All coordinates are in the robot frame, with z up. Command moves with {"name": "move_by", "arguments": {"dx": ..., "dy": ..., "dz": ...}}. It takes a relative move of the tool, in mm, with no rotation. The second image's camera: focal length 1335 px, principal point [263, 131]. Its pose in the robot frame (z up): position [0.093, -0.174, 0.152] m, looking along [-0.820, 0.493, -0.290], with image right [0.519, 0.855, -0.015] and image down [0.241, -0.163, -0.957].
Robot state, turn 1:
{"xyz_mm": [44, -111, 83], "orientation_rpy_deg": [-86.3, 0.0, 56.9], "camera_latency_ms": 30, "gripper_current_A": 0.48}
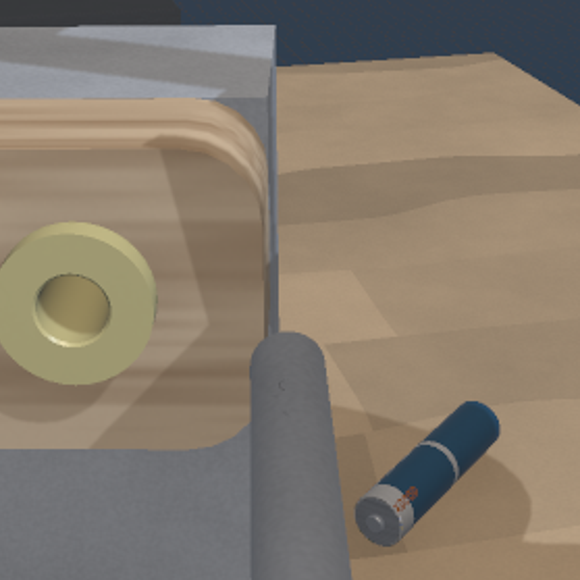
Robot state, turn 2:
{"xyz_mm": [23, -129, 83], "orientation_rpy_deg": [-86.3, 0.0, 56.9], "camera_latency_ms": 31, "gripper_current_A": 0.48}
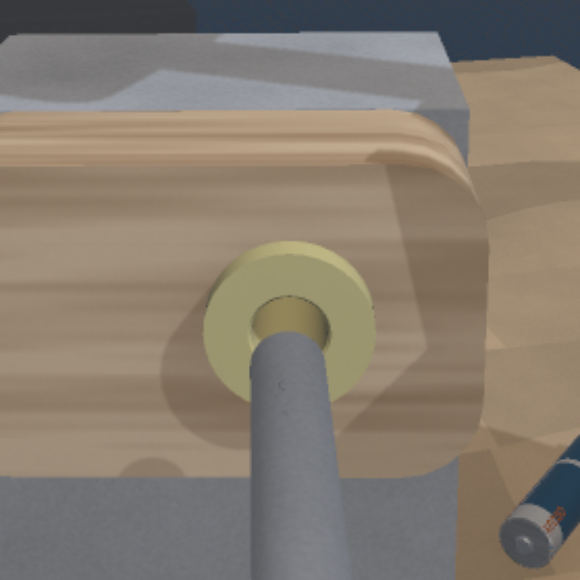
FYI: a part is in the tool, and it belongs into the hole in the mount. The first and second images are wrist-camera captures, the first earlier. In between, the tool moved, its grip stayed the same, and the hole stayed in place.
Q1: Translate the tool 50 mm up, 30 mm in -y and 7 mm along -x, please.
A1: {"name": "move_by", "arguments": {"dx": -7, "dy": -30, "dz": 50}}

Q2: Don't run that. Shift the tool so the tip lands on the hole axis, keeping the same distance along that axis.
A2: {"name": "move_by", "arguments": {"dx": 0, "dy": 0, "dz": 0}}

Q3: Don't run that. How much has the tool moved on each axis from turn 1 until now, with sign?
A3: [-21, -18, 0]
